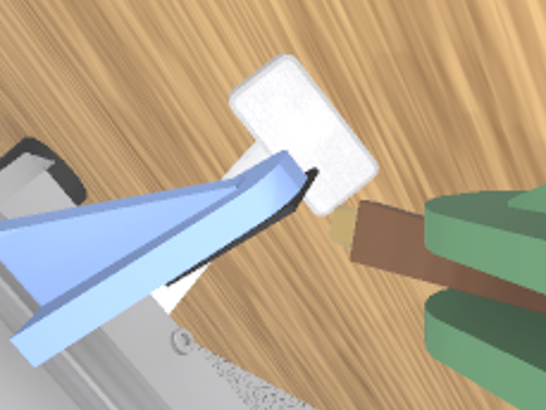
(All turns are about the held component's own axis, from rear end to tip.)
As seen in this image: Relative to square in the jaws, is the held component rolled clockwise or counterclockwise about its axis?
Clockwise
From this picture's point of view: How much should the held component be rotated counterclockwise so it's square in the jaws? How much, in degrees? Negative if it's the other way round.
+12
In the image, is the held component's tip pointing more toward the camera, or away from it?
Away
